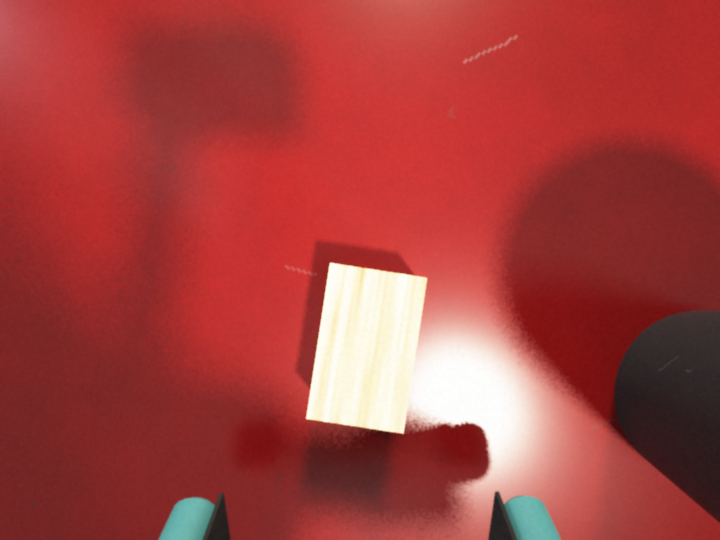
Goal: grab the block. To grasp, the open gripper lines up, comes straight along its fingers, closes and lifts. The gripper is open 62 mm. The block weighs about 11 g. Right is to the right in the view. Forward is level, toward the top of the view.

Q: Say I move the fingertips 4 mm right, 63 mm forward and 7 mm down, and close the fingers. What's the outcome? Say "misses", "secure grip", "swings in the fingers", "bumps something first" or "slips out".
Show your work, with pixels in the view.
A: Open fingertips: (251, 253) and (496, 252)
Their height above the table: 15 mm
Way in: clear.
The fingers overlap it by 8 mm from their tips.
Width at the pads: 24 mm
Once gripped, the pads press on it about 5° from head-on.
Weight: about 11 g
Center of mass: (366, 341)
The pads can hold that.
Answer: secure grip
